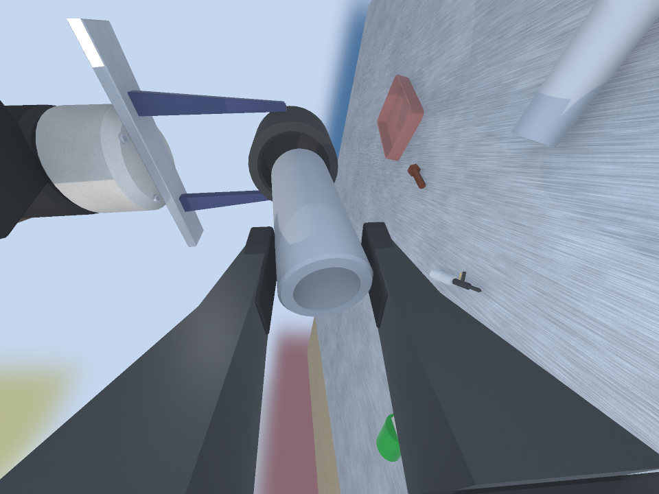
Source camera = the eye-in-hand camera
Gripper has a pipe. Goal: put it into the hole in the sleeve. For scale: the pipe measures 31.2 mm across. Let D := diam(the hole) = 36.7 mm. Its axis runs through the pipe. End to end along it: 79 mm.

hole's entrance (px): [294, 169]
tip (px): [300, 177]
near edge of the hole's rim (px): [292, 134]
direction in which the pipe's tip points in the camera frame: [-0.20, -0.67, 0.72]
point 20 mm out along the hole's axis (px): [295, 186]
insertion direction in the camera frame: [-0.12, -0.66, 0.74]
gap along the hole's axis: 2.6 mm
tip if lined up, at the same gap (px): [294, 171]
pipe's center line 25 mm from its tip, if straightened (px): [301, 200]
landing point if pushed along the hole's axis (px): [300, 175]
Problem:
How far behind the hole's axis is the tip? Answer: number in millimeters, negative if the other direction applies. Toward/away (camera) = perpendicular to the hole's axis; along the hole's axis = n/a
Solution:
+3.3
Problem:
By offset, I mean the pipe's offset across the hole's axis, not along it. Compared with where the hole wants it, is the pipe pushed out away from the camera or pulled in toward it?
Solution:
Pushed out
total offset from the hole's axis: 4.4 mm
